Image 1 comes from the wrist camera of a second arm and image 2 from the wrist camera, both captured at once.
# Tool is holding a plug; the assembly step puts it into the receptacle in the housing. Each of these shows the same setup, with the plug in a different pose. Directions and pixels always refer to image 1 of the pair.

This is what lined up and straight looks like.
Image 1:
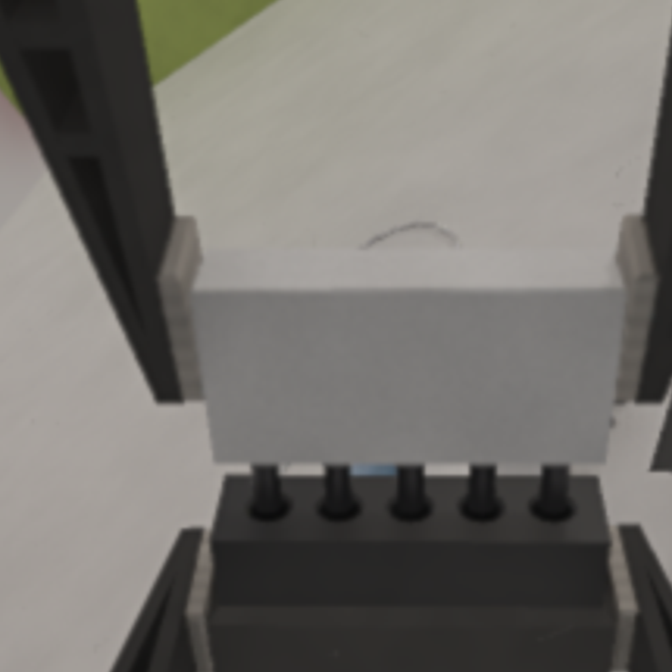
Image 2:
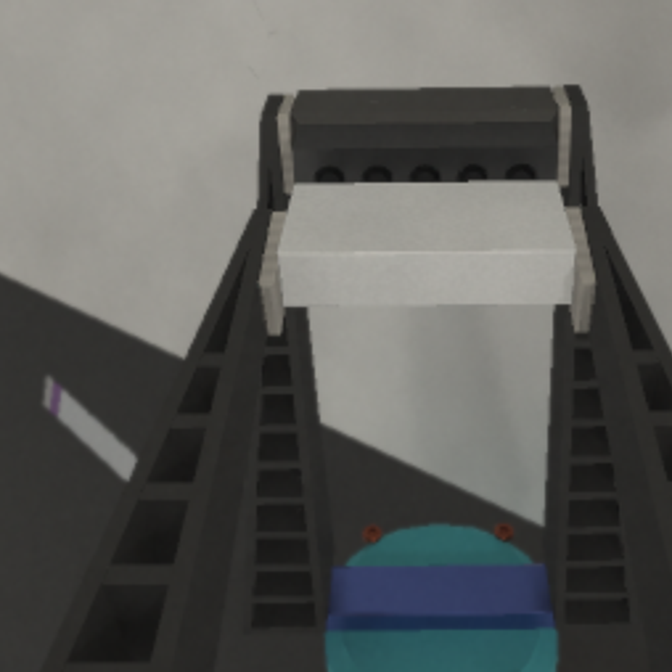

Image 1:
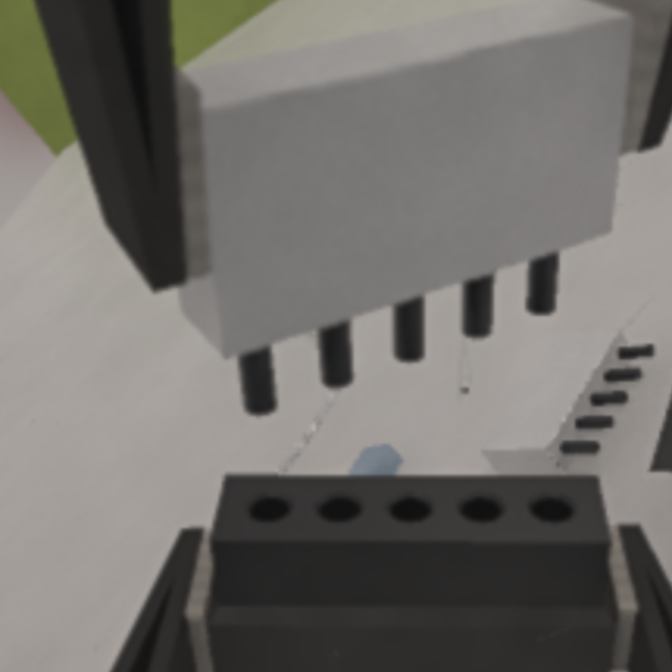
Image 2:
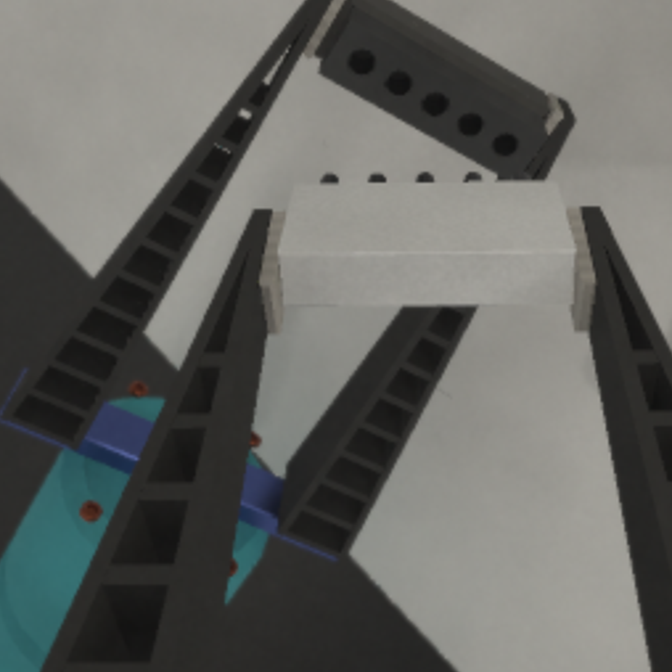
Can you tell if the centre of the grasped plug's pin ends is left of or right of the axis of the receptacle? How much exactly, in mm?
0.0 mm
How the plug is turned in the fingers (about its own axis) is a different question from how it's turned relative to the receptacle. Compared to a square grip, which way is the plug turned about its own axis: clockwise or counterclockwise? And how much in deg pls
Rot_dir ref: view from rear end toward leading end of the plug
0°
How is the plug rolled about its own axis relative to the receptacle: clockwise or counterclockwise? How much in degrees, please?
Counterclockwise, 33°
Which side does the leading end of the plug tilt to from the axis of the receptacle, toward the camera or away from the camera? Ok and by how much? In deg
Away, 1°
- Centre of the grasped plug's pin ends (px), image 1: (409, 354)
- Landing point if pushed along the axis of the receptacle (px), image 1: (411, 533)
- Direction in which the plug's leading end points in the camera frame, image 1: [0.02, 0.79, 0.61]
